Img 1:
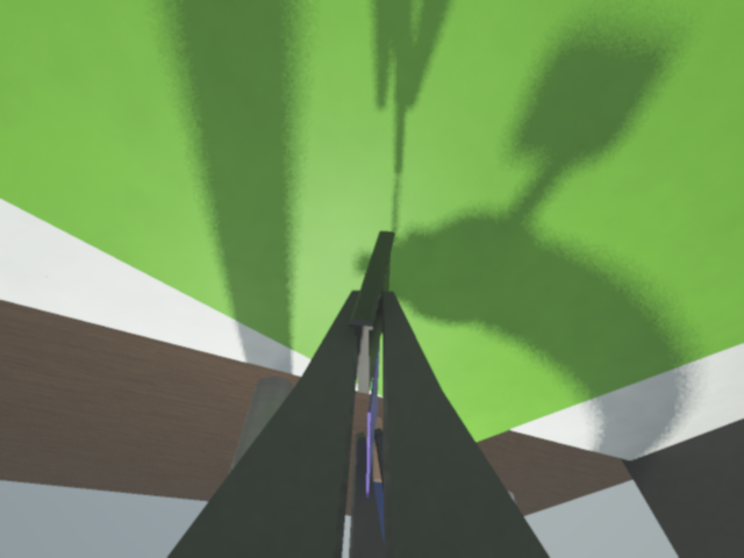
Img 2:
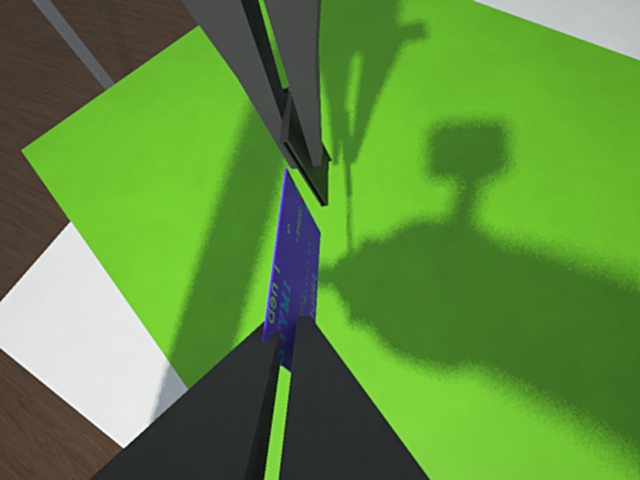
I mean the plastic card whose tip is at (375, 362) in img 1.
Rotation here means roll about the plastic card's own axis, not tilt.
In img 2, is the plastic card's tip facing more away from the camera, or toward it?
away
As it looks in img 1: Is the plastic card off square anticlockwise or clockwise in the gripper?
clockwise
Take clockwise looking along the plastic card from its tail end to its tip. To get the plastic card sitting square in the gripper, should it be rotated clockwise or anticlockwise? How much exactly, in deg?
clockwise, 19°
